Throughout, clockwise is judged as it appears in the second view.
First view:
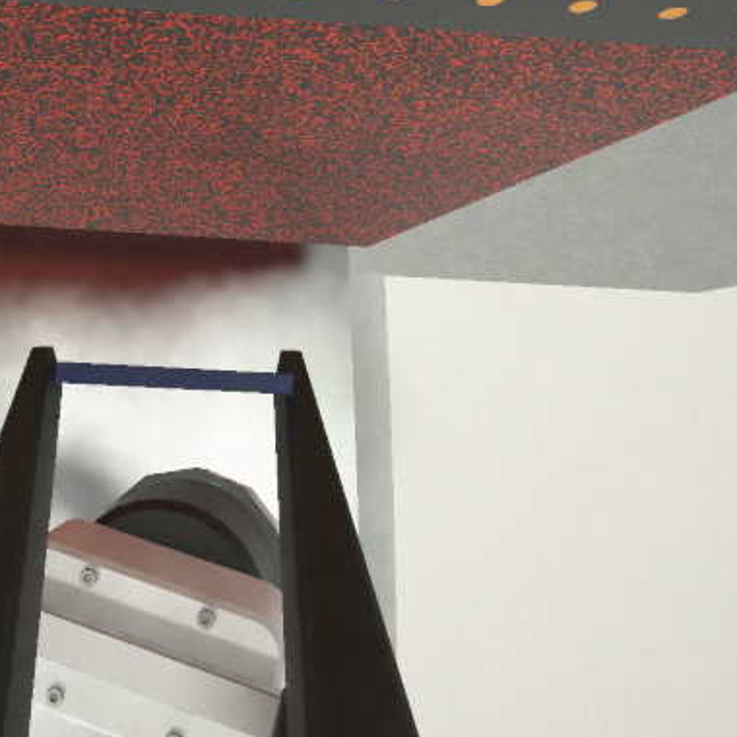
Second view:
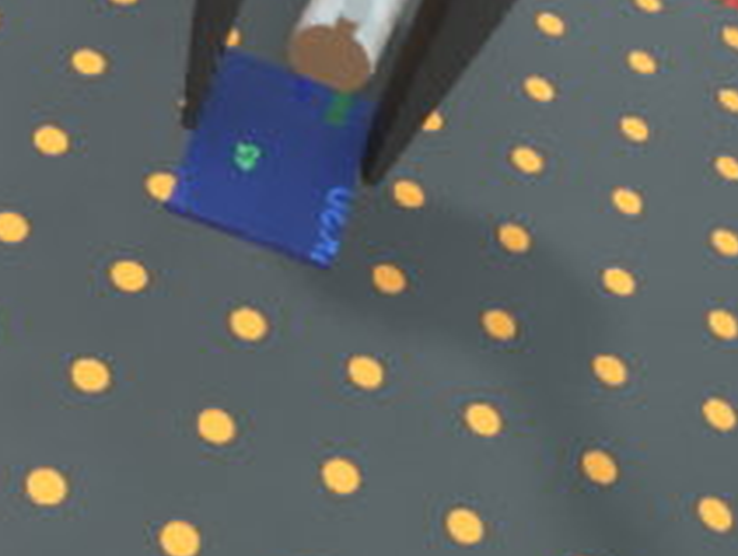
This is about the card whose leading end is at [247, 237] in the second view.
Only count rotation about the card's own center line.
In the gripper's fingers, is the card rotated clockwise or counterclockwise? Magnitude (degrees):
Counterclockwise, 2°
